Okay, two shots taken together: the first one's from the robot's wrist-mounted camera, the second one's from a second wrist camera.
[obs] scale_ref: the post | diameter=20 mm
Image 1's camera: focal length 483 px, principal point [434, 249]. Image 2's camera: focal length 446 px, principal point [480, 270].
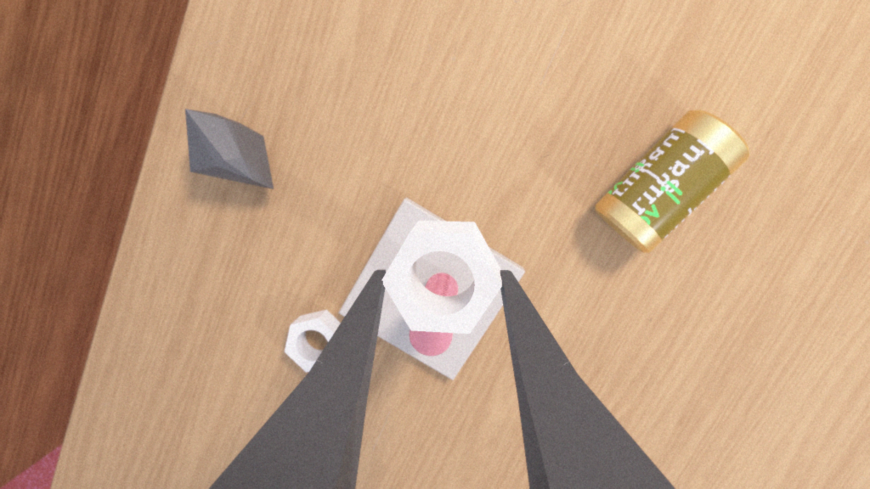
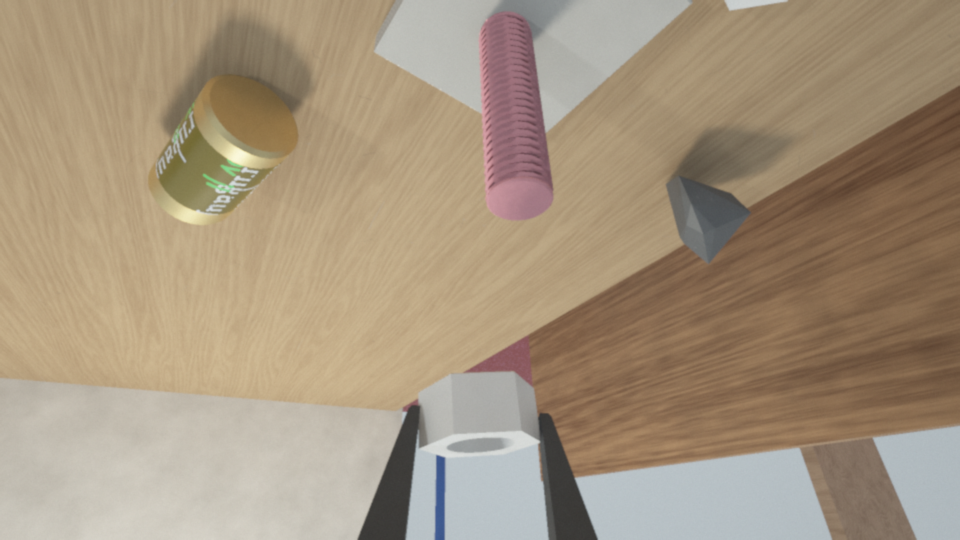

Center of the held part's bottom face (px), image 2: [477, 389]
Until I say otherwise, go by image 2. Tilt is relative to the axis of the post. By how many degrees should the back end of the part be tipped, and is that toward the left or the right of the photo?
3°, toward the left.
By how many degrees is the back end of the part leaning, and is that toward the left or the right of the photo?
3°, toward the right.
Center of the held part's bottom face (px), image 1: [446, 267]
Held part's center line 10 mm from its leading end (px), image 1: [443, 276]
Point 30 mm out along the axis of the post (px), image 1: [423, 365]
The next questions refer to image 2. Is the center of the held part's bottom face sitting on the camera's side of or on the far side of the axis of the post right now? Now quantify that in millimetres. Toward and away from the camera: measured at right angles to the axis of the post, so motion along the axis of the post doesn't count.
40.1 mm to the far side
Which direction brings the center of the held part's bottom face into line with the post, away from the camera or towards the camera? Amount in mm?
40.1 mm towards
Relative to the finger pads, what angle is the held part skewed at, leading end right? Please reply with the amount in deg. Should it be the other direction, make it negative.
-6
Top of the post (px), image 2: [520, 202]
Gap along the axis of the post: 42.7 mm
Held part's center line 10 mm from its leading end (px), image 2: [479, 421]
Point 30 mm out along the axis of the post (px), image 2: [528, 296]
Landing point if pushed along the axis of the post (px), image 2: [474, 272]
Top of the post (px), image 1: [430, 336]
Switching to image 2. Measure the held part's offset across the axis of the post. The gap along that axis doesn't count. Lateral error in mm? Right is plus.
-15.9 mm
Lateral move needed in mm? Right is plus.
15.9 mm
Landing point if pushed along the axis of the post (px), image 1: [451, 243]
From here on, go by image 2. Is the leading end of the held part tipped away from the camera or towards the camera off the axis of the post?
Away
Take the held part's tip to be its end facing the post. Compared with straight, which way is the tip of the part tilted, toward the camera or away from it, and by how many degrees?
Away from the camera, 3°
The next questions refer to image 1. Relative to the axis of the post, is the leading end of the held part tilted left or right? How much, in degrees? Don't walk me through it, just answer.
1 degree right
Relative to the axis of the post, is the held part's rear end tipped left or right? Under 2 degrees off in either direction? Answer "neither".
neither
